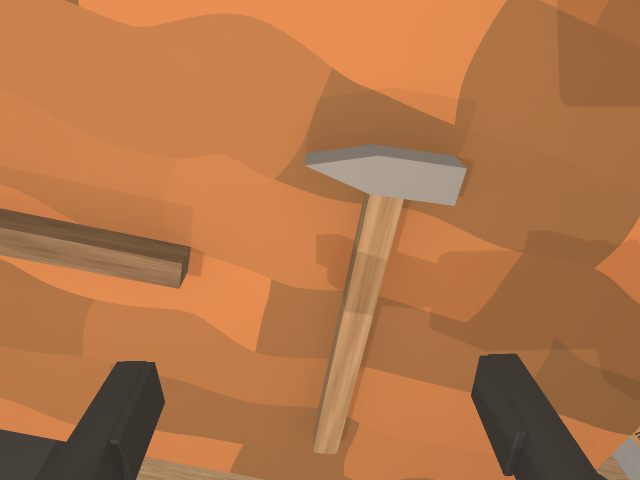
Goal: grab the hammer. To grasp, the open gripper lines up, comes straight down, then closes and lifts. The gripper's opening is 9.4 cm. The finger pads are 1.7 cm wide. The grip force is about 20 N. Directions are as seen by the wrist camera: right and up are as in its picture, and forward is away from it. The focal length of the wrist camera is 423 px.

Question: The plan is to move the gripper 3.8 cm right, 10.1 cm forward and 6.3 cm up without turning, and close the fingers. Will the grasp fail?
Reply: No

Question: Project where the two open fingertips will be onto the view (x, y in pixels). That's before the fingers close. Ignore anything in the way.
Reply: (302, 201) and (477, 199)

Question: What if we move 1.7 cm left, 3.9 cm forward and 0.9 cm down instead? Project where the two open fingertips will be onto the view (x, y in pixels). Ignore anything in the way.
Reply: (155, 371) and (395, 366)

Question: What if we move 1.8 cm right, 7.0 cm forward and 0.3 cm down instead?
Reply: (255, 337) and (457, 333)
